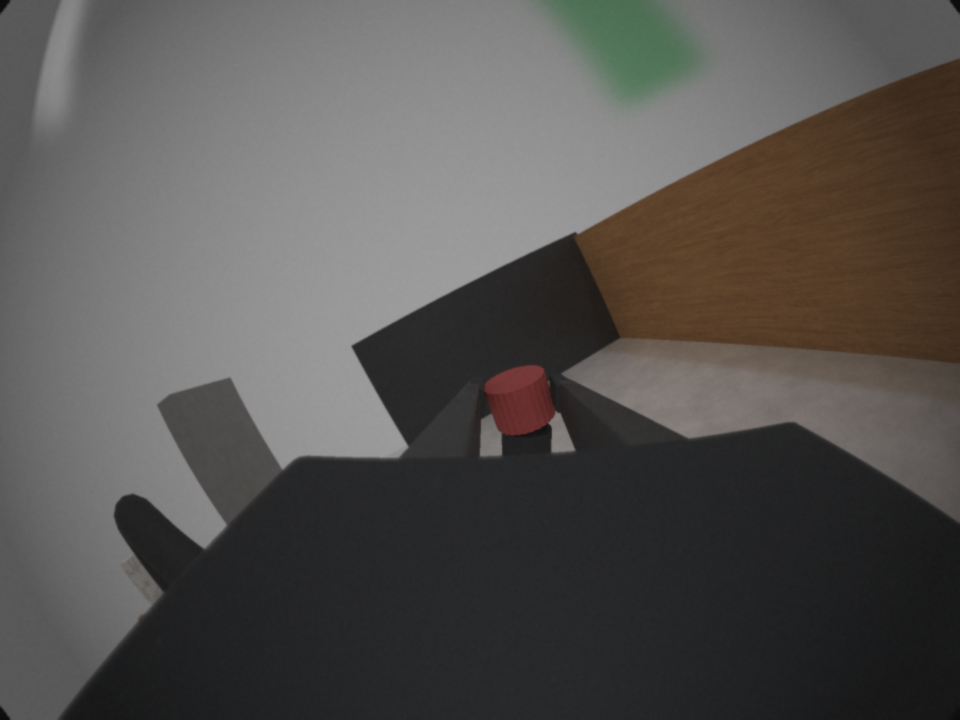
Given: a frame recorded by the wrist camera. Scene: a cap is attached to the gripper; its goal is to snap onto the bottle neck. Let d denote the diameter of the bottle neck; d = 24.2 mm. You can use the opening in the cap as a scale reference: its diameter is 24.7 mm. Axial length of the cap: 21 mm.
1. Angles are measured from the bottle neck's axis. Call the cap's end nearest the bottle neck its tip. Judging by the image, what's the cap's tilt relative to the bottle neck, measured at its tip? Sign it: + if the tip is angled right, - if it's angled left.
15.2°
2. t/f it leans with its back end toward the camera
true
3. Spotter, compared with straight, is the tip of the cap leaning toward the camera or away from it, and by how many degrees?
Away from the camera, 6.8°
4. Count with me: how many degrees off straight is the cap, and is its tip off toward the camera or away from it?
6.8 degrees, away from the camera.
